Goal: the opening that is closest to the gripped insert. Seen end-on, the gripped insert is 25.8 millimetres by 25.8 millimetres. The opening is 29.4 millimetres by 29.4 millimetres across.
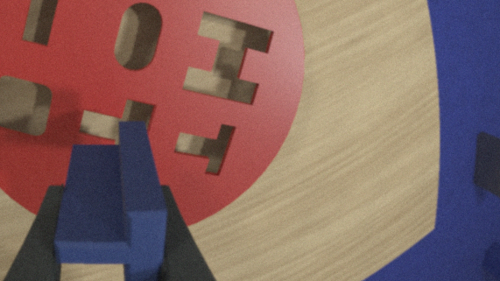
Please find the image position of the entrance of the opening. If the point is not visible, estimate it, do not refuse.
(114, 129)
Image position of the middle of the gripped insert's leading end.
(108, 152)
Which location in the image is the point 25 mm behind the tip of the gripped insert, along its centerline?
(108, 188)
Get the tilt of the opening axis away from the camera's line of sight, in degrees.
20.4
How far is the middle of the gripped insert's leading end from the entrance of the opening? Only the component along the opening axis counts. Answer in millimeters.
26 mm
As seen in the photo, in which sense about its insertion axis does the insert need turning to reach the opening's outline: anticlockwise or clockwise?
clockwise
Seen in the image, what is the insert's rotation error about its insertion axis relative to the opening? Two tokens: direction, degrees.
anticlockwise 14.1
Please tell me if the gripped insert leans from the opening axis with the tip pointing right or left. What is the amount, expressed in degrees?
1.8° right
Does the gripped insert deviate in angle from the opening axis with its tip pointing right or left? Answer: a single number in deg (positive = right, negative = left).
+1.8
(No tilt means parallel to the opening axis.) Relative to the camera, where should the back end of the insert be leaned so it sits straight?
Toward the camera
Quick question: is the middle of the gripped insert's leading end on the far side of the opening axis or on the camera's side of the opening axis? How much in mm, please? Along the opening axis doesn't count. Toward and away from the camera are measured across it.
1 mm to the camera's side
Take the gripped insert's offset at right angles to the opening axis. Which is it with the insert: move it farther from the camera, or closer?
Move it farther from the camera, 1 mm.
